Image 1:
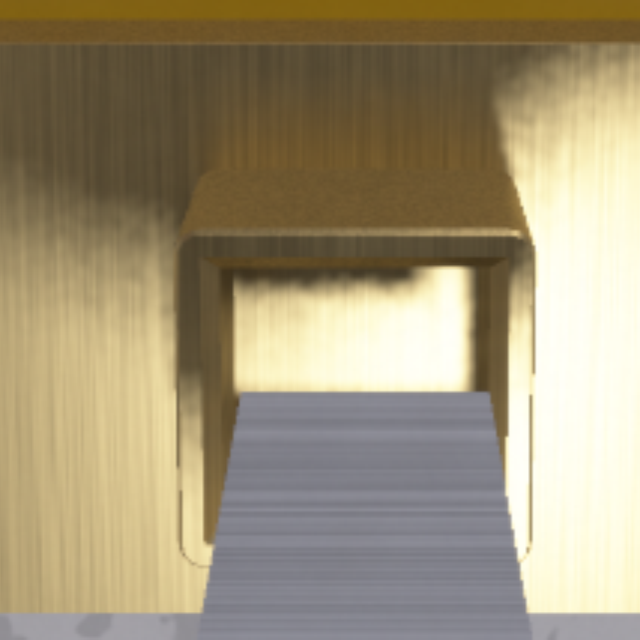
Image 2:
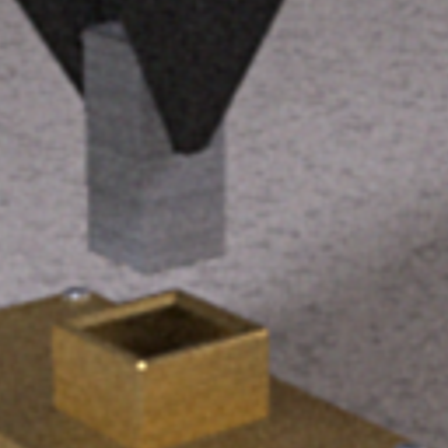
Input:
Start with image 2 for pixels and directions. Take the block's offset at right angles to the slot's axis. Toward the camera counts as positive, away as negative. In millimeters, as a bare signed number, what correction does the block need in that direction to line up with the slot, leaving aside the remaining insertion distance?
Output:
-1.3
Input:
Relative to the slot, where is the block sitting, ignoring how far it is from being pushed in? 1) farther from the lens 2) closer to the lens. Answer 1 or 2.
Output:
2
